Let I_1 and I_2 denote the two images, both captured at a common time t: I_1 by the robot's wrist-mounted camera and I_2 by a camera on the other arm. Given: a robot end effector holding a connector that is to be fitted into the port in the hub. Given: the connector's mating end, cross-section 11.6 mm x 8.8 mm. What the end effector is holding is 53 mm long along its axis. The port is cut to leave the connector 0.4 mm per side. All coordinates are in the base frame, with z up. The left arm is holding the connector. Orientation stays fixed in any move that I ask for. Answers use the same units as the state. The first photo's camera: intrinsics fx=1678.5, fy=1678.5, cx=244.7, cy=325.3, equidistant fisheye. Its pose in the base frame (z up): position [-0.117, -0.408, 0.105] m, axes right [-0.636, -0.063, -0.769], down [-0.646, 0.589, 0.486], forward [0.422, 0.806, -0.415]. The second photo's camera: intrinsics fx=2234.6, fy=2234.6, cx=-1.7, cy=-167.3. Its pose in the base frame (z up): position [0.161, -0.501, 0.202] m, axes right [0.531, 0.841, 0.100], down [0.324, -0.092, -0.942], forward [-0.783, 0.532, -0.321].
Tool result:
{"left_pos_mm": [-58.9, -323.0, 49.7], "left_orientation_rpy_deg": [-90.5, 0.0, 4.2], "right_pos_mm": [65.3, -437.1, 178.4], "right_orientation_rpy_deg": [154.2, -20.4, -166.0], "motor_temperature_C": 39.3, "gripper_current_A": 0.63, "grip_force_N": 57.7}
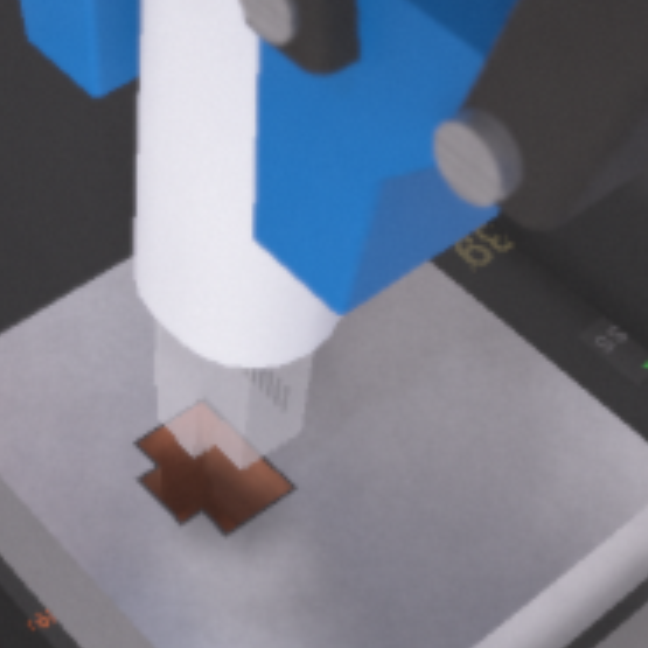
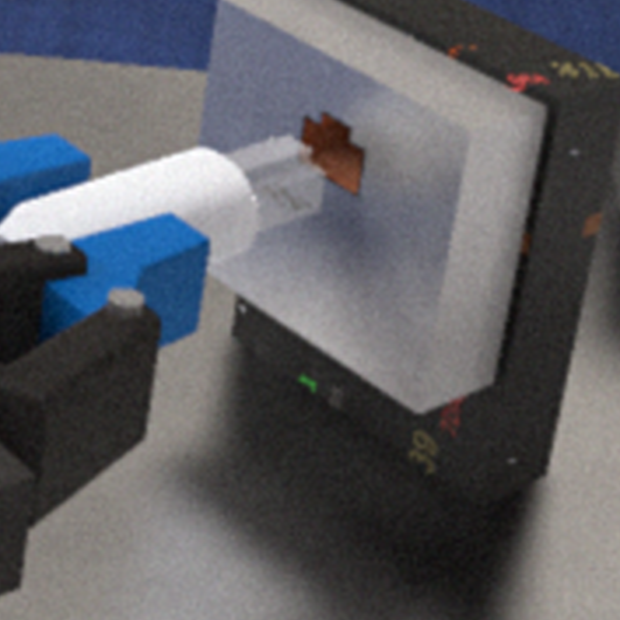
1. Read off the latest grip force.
57.7 N
